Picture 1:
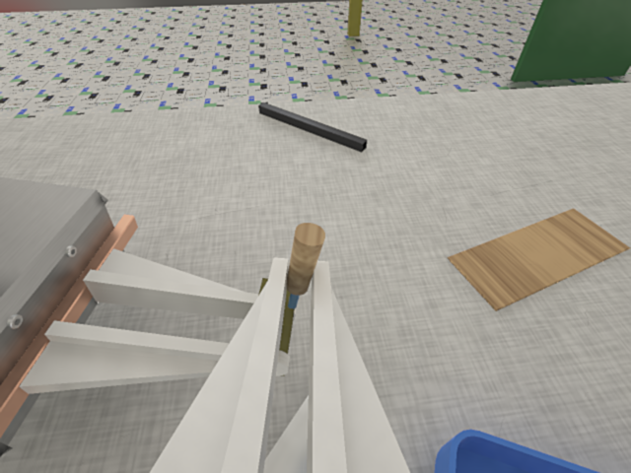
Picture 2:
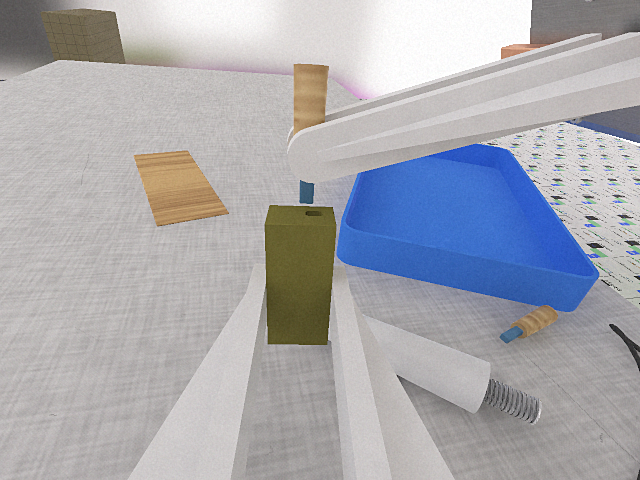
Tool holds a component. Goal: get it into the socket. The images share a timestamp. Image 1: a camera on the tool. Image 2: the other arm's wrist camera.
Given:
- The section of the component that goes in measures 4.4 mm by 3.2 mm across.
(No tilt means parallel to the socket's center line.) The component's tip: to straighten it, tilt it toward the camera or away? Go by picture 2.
Away, by 3°.
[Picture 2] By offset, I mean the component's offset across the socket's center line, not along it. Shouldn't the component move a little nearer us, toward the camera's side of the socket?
Yes
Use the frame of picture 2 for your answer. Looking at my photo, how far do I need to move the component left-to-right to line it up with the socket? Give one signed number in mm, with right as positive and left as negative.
+2.4 mm
